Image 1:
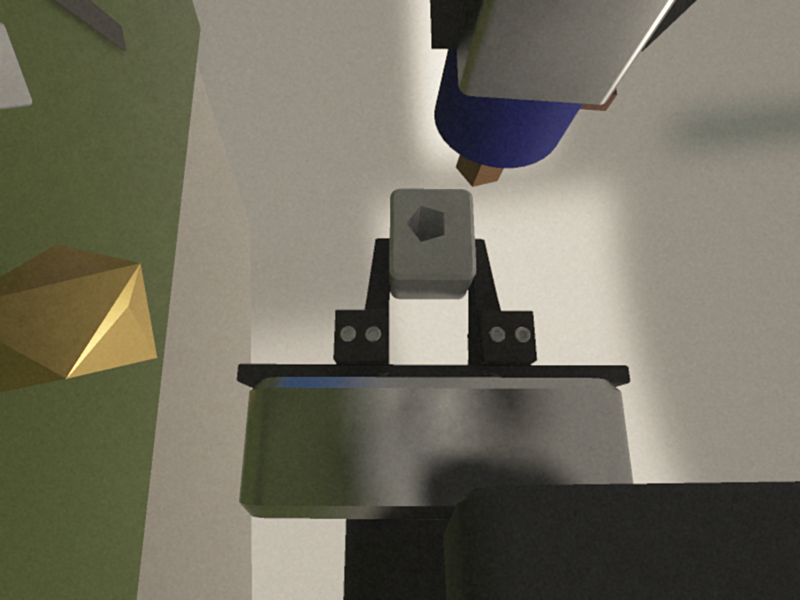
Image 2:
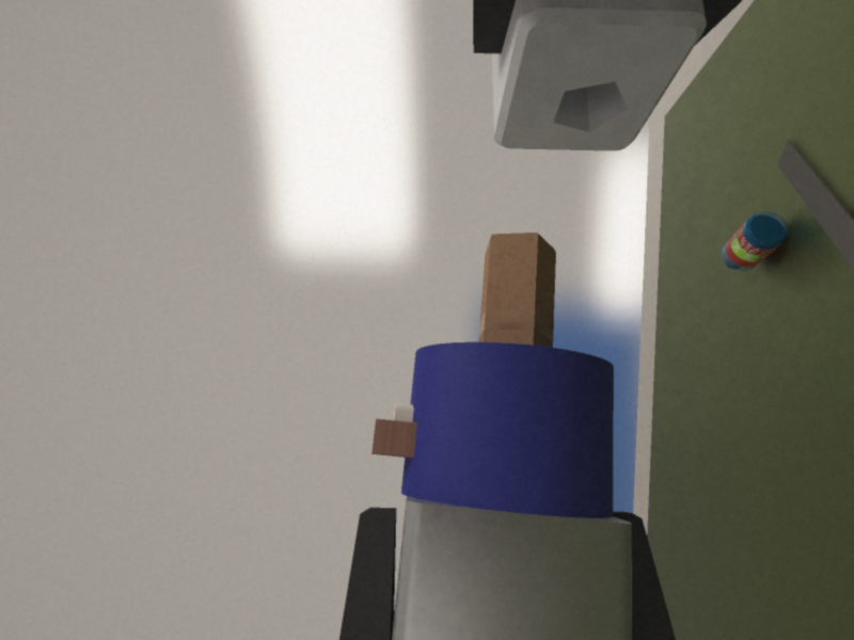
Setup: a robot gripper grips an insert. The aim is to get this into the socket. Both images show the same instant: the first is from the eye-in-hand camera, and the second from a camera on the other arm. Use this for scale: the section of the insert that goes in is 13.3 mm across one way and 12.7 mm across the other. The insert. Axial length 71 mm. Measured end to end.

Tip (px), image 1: (477, 169)
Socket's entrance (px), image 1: (427, 223)
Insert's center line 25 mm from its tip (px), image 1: (501, 111)
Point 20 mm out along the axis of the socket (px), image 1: (431, 195)
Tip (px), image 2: (518, 245)
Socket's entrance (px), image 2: (589, 108)
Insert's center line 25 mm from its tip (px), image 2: (511, 379)
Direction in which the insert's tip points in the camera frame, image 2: [0.10, -0.96, 0.25]
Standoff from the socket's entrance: 26.4 mm
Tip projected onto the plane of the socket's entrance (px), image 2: (513, 125)
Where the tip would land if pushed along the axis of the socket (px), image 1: (465, 210)
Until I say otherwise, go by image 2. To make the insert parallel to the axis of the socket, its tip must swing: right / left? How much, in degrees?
Left, 5°
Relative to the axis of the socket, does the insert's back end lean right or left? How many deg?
Left, 5°
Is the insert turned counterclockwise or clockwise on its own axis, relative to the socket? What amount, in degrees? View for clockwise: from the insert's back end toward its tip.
0°
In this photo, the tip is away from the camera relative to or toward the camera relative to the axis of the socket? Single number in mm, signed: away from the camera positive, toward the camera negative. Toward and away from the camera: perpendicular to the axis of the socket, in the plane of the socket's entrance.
+1.3
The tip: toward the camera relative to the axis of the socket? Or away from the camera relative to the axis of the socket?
Away
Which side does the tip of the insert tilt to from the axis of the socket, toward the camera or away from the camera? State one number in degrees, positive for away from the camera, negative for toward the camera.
-1
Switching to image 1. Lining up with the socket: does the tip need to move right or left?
Left
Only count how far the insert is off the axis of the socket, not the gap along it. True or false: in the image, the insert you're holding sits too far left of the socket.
False
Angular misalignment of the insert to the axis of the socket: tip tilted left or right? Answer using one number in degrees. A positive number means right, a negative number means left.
-4
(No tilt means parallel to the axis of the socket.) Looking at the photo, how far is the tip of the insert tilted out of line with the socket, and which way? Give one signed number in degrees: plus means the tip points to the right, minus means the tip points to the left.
-4°
